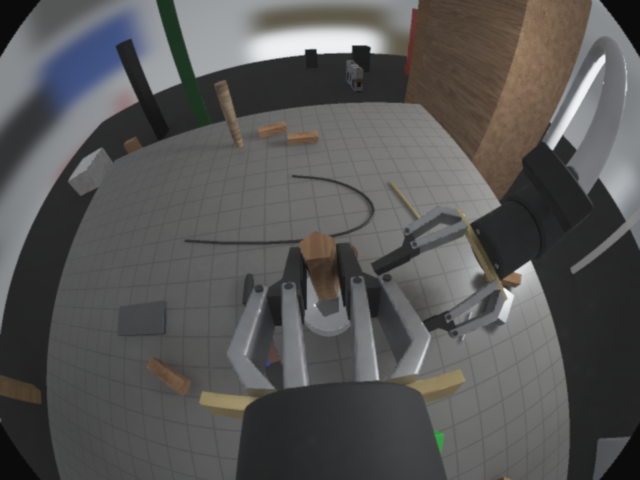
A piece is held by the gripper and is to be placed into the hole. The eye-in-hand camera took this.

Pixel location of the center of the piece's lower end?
(326, 288)

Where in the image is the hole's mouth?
(328, 304)

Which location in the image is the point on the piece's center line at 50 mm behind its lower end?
(317, 249)

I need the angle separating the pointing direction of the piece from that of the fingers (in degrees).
68°

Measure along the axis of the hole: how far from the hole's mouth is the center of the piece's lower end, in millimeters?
Can't tell exactly at this size: about 29 to 51 mm. A closer look would settle it.

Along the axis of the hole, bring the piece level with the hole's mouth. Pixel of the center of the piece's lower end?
(327, 302)

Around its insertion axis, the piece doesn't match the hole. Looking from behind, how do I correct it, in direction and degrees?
Counter-clockwise by 13°

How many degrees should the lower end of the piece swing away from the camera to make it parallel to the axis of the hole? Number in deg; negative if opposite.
8

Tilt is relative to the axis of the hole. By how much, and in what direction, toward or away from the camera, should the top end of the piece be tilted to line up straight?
8° toward the camera

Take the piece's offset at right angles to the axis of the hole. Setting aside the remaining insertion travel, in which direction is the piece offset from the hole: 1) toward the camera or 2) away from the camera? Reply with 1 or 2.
2

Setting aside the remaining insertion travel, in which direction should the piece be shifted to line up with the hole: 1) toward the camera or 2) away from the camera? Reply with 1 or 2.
1
